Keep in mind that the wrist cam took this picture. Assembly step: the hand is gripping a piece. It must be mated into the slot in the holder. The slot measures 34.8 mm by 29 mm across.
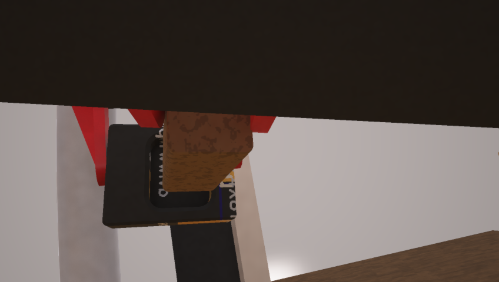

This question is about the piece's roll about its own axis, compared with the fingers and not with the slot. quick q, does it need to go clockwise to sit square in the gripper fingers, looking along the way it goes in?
yes
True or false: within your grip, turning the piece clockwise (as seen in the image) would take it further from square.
False
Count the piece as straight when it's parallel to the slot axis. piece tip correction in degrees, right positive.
2
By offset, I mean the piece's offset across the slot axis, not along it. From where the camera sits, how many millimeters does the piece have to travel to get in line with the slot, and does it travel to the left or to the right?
2.8 mm, to the left
